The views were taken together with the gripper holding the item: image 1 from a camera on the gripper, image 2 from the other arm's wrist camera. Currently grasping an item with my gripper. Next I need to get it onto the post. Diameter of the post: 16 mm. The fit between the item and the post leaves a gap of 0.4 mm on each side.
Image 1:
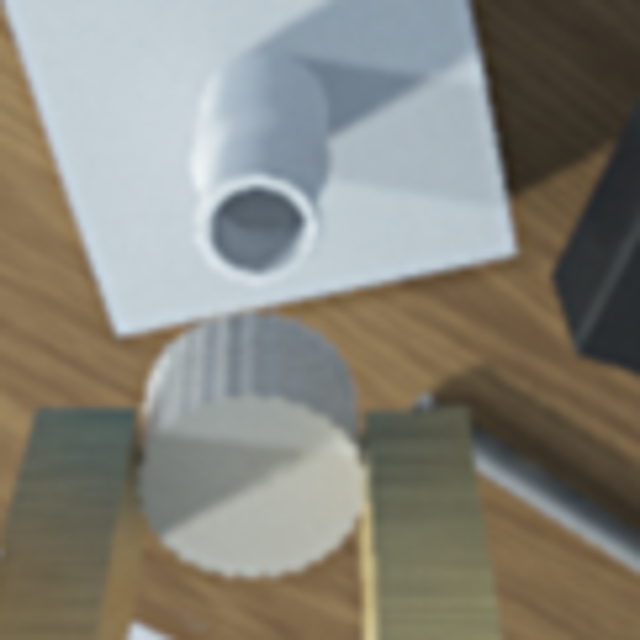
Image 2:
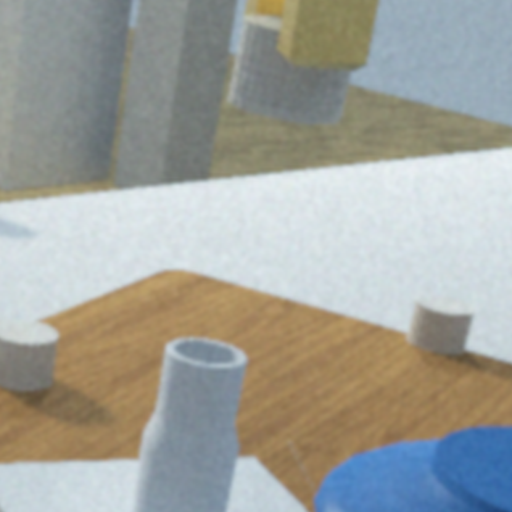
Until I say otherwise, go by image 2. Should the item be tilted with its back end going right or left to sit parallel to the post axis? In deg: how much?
left, 1.8°

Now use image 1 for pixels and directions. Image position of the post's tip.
[258, 230]

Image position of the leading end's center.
[252, 402]

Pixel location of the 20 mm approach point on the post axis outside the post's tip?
[254, 309]

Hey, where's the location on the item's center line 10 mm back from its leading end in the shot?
[251, 461]

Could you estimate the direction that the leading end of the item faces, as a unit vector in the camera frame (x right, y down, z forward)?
[-0.03, -0.47, 0.88]

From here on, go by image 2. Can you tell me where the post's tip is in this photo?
[206, 352]

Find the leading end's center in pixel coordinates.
[283, 109]

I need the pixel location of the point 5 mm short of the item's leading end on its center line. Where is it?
[289, 81]

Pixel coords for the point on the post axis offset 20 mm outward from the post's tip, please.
[223, 254]

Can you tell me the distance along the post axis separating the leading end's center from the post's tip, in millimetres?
48.0 mm

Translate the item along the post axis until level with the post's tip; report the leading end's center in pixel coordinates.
[238, 356]

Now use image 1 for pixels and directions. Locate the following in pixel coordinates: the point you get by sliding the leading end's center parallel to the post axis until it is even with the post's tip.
[262, 187]
